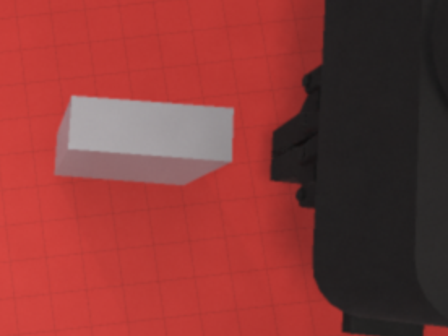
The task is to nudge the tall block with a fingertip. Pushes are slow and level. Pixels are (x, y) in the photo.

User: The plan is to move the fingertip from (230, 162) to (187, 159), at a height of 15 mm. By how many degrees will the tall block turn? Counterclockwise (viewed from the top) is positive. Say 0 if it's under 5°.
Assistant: 0
